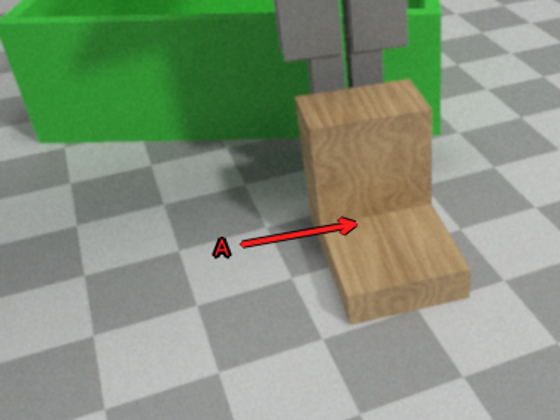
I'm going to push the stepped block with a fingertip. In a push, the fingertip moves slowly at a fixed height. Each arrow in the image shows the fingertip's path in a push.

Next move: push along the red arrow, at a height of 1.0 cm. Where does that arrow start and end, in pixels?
From (243, 244) to (353, 224)

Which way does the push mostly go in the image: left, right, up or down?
right

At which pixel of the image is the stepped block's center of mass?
(373, 192)

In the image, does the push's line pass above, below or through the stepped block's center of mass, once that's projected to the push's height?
Through it

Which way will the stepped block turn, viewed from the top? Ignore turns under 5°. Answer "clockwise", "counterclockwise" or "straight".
straight
